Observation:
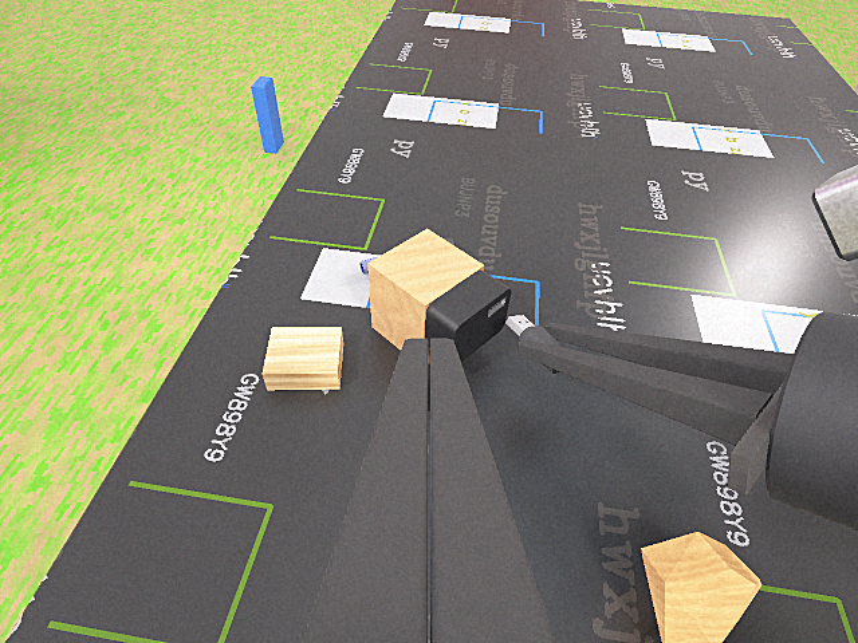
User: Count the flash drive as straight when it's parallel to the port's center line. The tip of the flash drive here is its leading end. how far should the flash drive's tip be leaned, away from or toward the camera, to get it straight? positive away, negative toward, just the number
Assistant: -7°
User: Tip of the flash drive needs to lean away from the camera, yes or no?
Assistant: No
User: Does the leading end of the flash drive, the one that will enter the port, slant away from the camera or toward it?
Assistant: away
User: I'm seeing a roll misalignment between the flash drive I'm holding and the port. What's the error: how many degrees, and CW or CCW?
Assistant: 25° CW
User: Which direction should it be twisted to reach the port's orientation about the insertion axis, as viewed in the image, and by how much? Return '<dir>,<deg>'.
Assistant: counterclockwise,25
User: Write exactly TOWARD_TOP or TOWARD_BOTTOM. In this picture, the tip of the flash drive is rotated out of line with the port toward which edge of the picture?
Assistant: TOWARD_TOP
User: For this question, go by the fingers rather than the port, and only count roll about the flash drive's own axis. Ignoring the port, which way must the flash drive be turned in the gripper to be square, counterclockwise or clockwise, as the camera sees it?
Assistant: It must be turned counterclockwise in the gripper.
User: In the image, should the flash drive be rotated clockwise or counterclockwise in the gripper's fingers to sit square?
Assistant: counterclockwise
